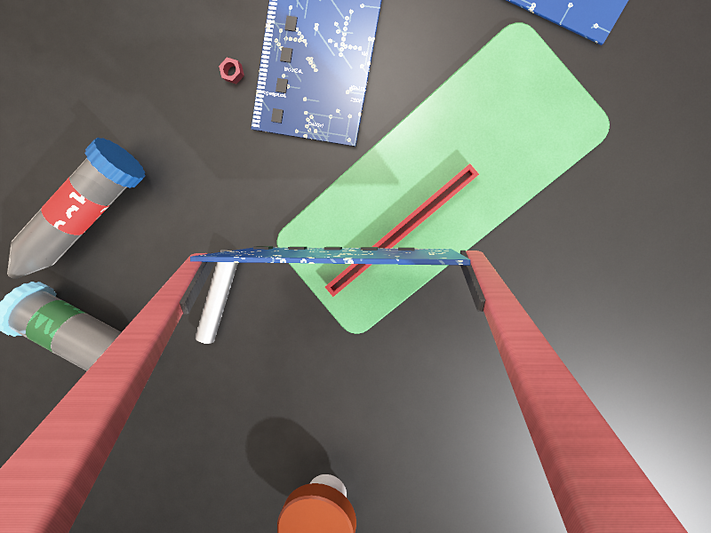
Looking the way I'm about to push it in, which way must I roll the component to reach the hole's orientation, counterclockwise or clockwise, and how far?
Counterclockwise, 40.6°.
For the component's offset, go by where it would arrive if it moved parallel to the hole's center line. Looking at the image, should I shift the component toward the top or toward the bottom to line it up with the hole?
Shift it toward the top of the image.
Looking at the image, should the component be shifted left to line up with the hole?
No
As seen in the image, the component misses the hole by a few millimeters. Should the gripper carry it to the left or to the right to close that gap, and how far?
To the right, 19.1 mm
